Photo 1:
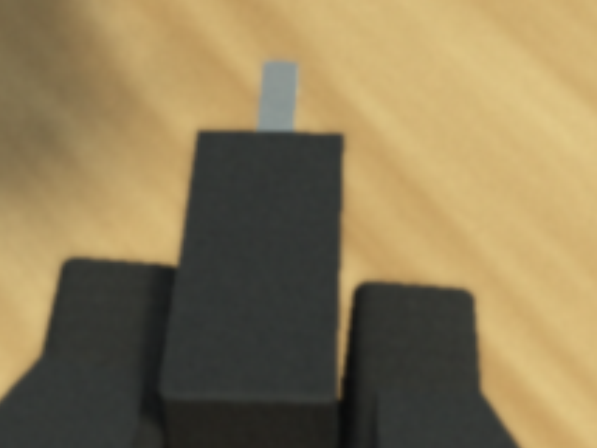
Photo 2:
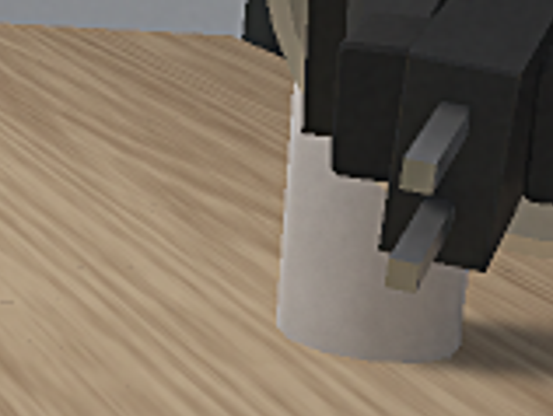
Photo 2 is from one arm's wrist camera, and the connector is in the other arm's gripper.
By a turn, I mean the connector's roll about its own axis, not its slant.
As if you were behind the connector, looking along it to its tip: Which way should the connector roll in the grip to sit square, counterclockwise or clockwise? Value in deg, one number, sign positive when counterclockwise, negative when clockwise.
-4.1

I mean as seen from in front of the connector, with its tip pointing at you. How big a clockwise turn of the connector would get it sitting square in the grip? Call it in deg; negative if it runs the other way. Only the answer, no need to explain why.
-4.1
